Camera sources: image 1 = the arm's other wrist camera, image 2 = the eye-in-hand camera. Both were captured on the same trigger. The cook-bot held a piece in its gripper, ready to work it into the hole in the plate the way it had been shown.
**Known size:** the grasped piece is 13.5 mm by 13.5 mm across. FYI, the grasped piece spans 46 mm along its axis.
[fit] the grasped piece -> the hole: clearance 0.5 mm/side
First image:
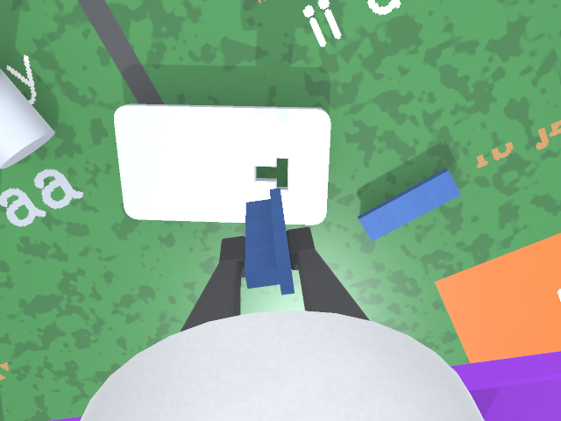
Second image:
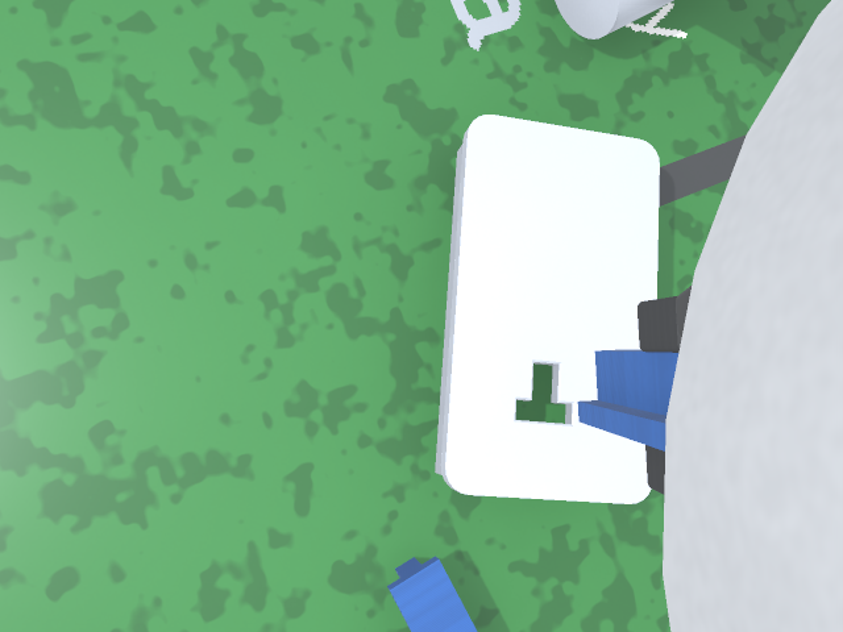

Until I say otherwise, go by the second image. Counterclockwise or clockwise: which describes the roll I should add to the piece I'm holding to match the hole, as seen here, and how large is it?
Clockwise, 8°.

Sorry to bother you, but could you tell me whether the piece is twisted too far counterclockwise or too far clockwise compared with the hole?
Counterclockwise

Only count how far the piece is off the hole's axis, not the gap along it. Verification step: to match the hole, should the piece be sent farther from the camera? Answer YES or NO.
YES

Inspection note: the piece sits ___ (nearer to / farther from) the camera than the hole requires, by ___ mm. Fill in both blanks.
Nearer to, 1.6 mm

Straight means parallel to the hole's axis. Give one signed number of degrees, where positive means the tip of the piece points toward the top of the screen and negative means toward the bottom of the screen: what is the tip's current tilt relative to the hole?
5

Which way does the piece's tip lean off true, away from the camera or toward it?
Away
